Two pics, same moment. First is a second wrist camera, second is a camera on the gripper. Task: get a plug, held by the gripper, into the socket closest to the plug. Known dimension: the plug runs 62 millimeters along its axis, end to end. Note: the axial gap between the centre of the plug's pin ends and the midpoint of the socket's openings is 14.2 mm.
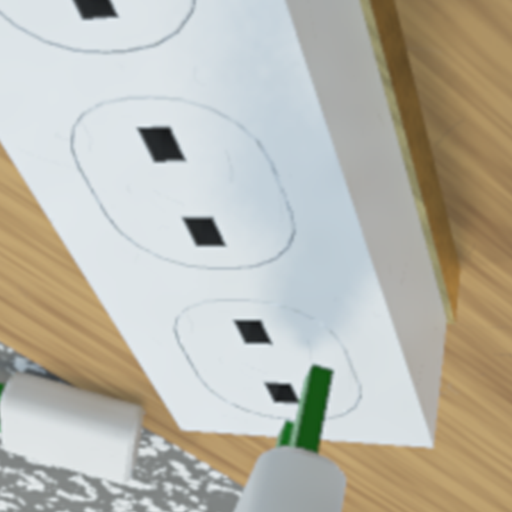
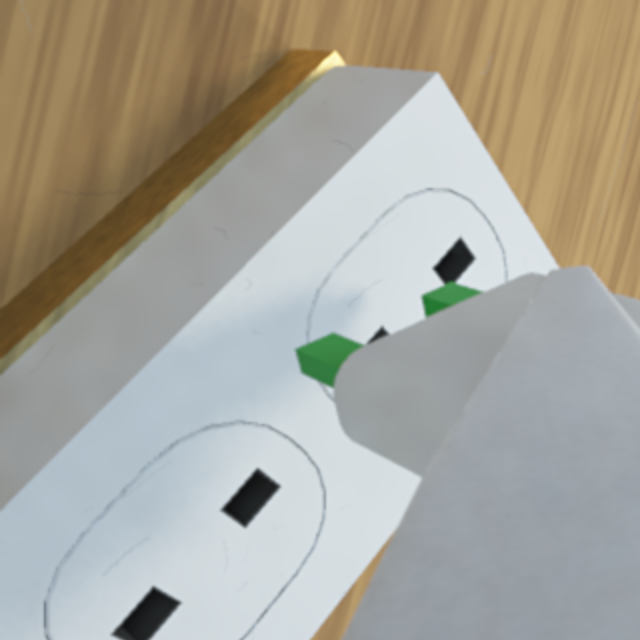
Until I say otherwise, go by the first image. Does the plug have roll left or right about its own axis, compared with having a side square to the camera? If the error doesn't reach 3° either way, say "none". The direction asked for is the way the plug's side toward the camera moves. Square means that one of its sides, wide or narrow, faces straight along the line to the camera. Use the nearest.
right

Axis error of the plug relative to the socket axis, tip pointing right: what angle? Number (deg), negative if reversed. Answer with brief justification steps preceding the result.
Tip at [305, 402]
10 mm back along its center line: [294, 455]
If it were straight, that would be at [294, 455]
The difference has a component of 0.0 px right
At about 5.91 px/mm, that's 0.0 / 5.91 = 0.0 mm
Its back end leans asin(0.0 / 10) = 0° that way
So: 0

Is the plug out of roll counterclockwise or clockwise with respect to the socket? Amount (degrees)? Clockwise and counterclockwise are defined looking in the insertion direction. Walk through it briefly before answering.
Across its tip, its midline runs from [294, 398] to [315, 405]
Matched to the socket, that would run from [294, 401] to [315, 402]
So it's rolled about 27° clockwise
So: clockwise, 27°

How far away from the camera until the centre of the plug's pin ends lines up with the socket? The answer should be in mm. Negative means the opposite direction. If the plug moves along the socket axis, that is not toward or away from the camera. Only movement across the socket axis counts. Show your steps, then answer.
The first image: tip at [305, 402], socket at [268, 363]
The second image: tip at [379, 324], socket at [416, 307]
Let g be the gap along the axis, d the offset away from the first image's camera, and s the offset to the right in the first image
s ≈ 8.3 mm
In the first image it looks 4.7 mm out along the axis: 0.87 g + 0.49 d - 0.01 s = 4.7
In the second image it looks 4.2 mm across the axis (down is positive): -0.67 d - 0.74 s = 4.2
Solving: g = 14.2 mm, d = -15.4 mm
So: 15.4

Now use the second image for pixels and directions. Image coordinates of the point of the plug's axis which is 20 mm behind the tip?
[464, 355]

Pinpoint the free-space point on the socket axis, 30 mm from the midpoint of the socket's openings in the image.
[533, 347]

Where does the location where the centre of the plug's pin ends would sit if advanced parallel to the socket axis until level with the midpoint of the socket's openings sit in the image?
[328, 304]

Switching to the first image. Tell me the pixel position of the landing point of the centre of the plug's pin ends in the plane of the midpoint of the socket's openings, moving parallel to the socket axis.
[319, 333]

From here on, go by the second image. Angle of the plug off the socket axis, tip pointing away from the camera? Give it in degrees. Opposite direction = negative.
0
